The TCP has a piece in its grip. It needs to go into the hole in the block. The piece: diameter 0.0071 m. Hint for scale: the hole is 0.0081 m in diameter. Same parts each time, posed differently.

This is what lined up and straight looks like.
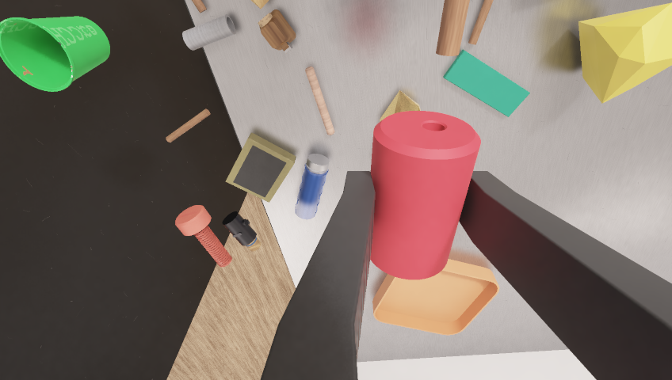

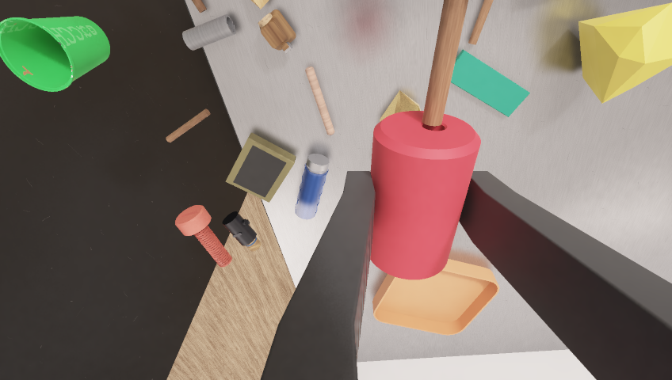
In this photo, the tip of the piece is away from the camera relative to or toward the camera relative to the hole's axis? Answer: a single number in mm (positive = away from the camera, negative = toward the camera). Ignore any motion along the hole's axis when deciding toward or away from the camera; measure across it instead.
2

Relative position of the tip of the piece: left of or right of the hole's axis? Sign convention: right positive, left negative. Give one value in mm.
-1
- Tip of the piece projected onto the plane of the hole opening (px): (431, 122)

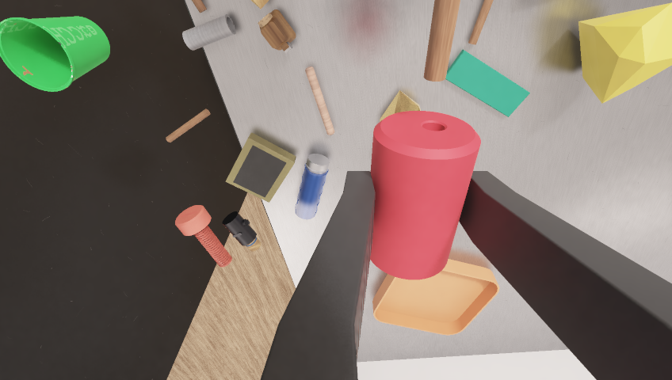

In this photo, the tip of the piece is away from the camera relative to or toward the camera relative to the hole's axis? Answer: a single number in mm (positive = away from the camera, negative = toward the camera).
-1

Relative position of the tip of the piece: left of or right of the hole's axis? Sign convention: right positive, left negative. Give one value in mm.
-3
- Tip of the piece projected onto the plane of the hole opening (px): (426, 125)
